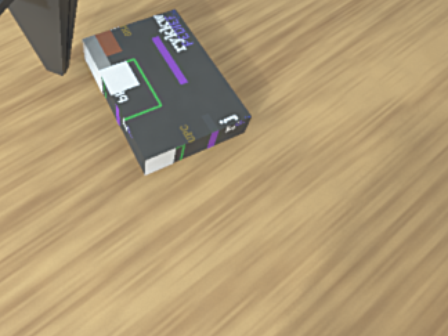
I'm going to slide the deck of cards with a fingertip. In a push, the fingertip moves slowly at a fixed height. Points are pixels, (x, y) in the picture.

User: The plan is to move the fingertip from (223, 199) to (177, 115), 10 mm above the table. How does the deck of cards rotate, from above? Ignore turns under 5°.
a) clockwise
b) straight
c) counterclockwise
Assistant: b

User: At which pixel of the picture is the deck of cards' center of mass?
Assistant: (161, 84)
